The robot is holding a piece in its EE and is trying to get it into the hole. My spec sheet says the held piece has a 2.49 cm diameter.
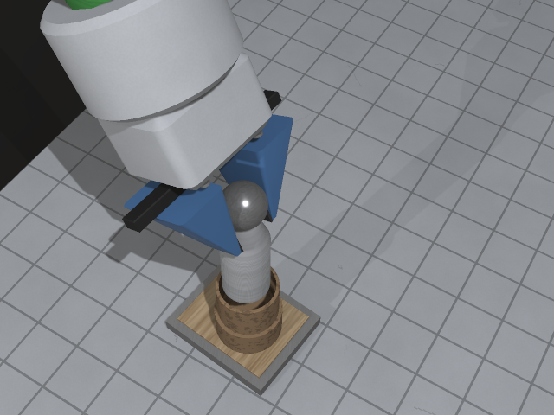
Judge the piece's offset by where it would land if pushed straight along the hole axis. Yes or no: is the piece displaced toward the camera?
Yes
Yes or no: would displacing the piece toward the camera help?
No
